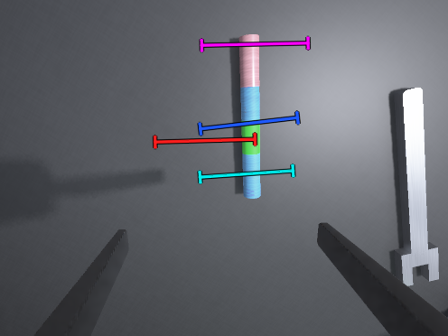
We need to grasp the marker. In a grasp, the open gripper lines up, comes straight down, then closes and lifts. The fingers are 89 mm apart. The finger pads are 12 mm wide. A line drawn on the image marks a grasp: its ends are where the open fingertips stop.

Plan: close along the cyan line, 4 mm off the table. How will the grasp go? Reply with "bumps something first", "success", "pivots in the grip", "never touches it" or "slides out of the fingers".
success
